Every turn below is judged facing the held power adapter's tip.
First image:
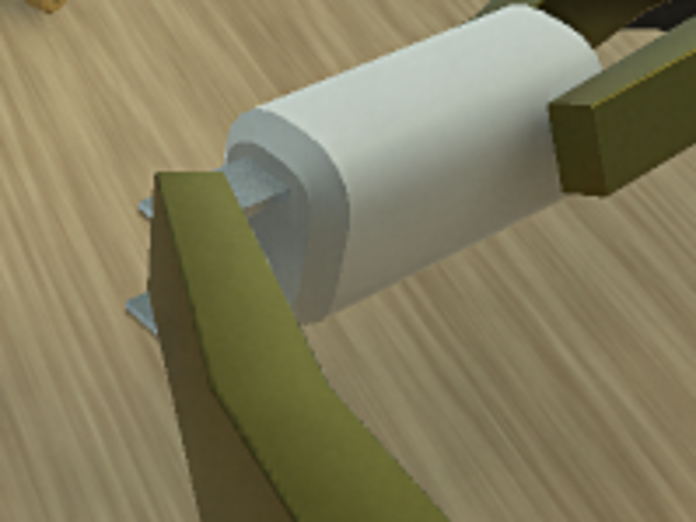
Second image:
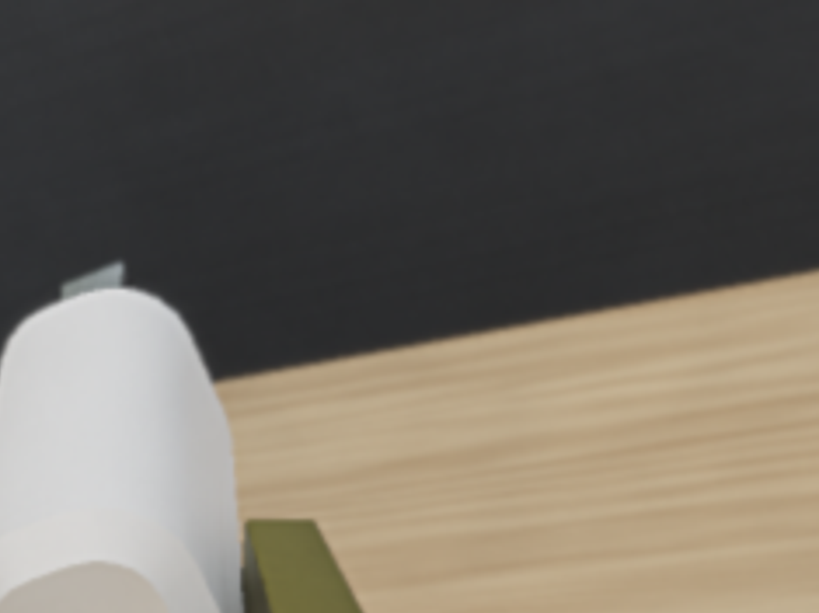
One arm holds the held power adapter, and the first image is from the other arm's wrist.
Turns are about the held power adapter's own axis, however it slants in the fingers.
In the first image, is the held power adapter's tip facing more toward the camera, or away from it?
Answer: Toward
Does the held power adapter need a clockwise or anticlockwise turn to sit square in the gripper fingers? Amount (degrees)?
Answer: Anticlockwise, 25 degrees
